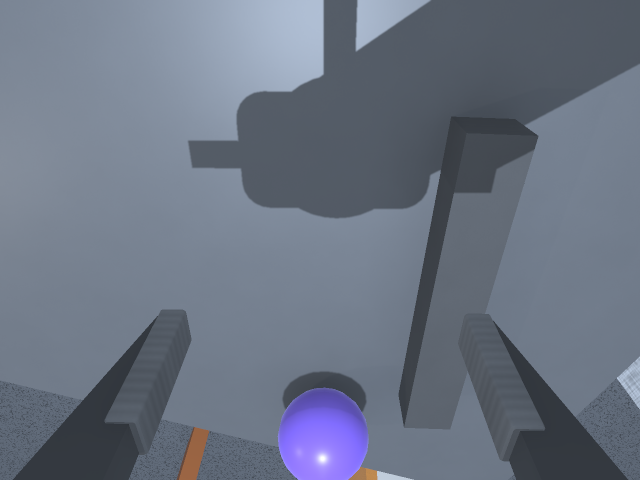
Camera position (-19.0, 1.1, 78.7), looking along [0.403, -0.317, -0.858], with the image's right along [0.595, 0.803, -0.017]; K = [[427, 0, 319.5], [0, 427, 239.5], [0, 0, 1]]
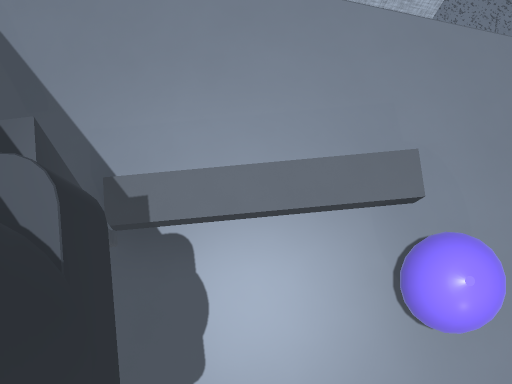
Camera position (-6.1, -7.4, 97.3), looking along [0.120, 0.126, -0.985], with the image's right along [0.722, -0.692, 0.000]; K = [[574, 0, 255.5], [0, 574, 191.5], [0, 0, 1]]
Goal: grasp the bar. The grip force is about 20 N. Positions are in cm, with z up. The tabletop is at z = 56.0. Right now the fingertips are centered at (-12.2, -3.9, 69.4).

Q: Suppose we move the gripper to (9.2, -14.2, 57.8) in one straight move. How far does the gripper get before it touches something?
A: About 18.8 cm
